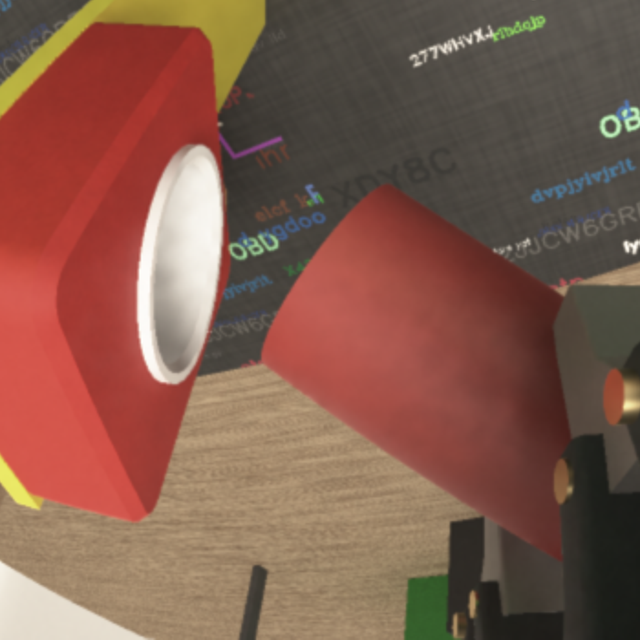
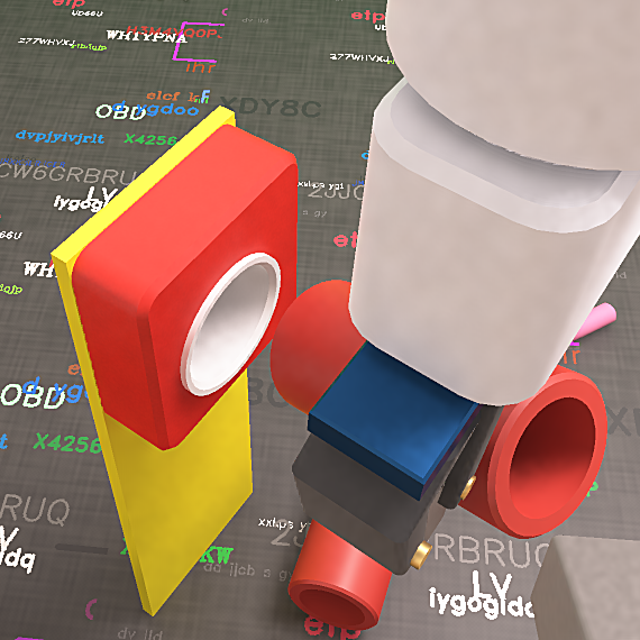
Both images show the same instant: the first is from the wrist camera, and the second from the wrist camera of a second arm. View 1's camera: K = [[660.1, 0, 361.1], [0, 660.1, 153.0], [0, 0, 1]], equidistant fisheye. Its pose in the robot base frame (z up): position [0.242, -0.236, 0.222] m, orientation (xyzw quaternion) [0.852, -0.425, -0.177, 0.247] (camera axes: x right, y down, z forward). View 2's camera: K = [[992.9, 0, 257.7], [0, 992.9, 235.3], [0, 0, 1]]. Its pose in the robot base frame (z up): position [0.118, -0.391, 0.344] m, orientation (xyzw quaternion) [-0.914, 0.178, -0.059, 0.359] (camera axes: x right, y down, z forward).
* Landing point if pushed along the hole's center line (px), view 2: (248, 302)
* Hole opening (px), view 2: (235, 326)
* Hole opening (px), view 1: (191, 265)
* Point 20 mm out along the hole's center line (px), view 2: (303, 365)
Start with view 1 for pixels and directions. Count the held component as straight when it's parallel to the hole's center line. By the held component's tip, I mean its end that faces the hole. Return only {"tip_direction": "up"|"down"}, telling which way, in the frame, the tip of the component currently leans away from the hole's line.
{"tip_direction": "up"}
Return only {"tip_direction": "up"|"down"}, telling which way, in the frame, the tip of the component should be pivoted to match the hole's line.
{"tip_direction": "down"}
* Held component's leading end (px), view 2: (325, 345)
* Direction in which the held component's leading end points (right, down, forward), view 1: [-0.81, -0.52, 0.26]
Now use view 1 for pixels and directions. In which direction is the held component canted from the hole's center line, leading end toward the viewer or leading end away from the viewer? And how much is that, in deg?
9° away
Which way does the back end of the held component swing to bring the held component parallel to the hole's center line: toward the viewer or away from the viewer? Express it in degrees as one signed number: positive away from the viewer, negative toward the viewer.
+9
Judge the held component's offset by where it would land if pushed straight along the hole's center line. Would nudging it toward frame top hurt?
Yes
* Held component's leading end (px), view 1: (330, 276)
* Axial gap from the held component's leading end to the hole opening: 22.6 mm
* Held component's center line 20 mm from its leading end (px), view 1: (446, 355)
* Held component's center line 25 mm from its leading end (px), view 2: (397, 381)
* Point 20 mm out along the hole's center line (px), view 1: (316, 280)
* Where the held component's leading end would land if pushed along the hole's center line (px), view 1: (180, 258)
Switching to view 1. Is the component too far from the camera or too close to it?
Too close to the camera, by 6.5 mm.
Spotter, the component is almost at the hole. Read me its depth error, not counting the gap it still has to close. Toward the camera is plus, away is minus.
+6.5 mm
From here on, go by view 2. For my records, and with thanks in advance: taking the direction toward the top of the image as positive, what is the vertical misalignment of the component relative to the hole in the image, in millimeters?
+6.6 mm
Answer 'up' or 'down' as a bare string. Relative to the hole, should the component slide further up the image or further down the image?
down
